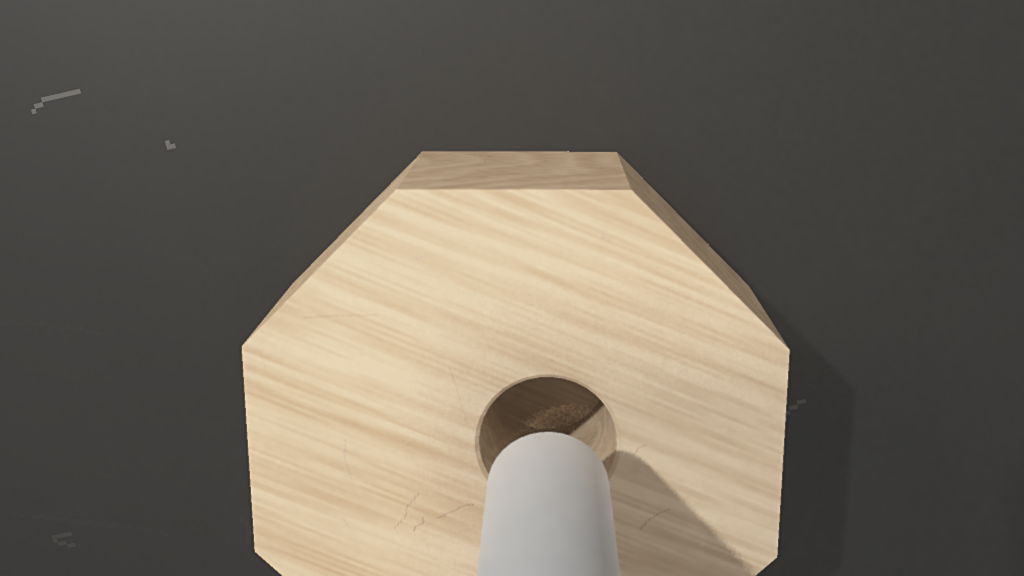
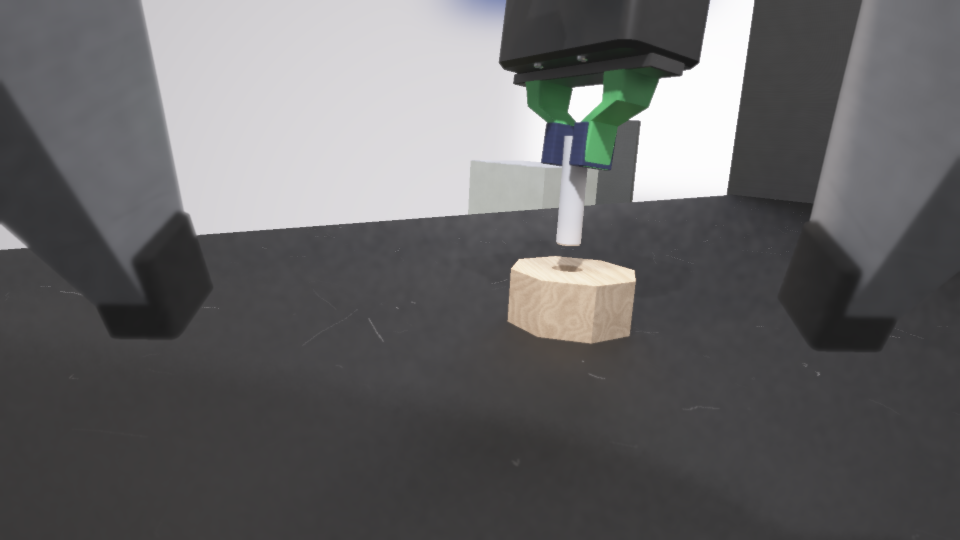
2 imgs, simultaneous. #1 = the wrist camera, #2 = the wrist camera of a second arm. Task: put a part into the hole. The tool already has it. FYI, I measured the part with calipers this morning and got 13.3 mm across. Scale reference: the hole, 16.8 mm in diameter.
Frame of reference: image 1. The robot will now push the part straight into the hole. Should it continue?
Yes. It's lined up and straight, so push it straight in.
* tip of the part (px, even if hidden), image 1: x=548, y=485
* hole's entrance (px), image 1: x=547, y=443
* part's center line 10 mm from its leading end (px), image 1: x=548, y=526
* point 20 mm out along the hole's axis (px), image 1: x=547, y=516
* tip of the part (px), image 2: x=568, y=244
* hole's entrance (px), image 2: x=567, y=268
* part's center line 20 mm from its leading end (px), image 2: x=571, y=207
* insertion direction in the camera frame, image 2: [-0.05, 0.98, 0.22]
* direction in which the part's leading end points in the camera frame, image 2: [-0.05, 0.98, 0.22]
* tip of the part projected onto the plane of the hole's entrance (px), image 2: x=566, y=268
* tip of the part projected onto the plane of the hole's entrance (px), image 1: x=547, y=438
